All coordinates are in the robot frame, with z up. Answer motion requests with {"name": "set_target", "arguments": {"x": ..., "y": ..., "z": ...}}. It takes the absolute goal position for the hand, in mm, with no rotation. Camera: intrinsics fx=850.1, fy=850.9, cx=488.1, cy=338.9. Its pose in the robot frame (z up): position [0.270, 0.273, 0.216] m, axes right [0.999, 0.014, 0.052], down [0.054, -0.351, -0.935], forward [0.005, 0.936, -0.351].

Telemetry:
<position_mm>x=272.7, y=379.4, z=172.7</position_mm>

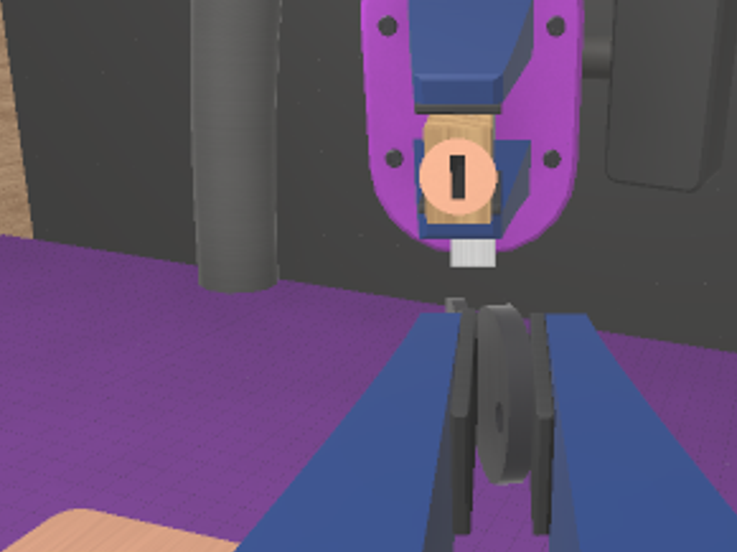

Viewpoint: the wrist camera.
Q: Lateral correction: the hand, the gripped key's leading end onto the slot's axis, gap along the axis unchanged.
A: {"name": "set_target", "arguments": {"x": 272.1, "y": 377.9, "z": 189.2}}
